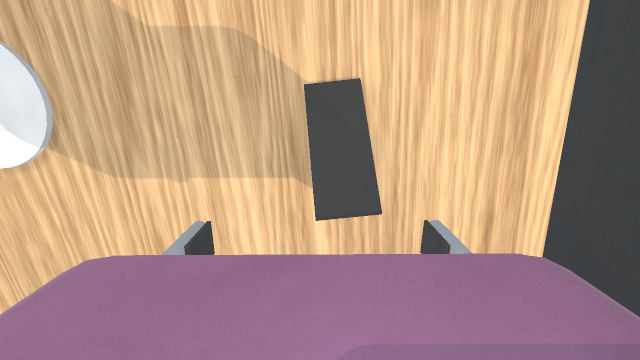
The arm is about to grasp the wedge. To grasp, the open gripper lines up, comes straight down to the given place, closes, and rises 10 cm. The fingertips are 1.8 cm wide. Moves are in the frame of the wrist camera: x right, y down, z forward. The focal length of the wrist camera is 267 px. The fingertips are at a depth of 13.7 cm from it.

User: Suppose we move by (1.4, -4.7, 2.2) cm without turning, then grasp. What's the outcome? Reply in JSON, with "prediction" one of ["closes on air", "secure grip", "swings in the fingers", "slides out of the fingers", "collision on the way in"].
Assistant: {"prediction": "secure grip"}
